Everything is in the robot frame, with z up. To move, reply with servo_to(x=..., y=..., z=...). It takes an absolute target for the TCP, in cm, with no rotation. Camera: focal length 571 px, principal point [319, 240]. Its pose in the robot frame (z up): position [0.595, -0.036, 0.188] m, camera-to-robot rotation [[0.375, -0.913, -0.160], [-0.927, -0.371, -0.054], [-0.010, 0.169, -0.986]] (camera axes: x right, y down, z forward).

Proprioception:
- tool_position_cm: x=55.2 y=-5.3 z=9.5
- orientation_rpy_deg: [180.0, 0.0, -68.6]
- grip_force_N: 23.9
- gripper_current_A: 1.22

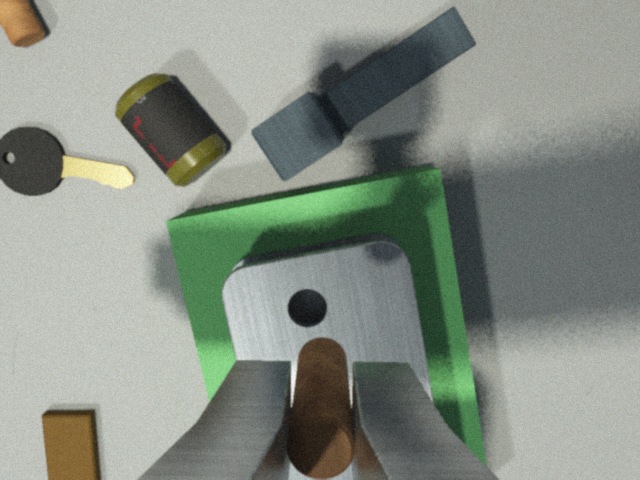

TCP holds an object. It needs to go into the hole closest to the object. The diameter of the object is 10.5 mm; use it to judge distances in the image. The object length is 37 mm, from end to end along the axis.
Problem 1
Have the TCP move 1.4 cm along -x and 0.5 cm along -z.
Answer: servo_to(x=53.8, y=-5.3, z=9.0)

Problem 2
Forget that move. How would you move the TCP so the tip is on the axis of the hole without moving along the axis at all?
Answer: servo_to(x=55.2, y=-4.8, z=9.5)
